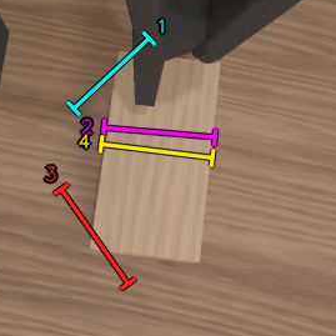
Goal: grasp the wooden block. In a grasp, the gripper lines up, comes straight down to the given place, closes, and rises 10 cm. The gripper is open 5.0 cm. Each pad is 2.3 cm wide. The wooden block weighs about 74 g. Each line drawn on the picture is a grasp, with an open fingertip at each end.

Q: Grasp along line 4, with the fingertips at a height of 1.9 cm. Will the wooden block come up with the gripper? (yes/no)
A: yes
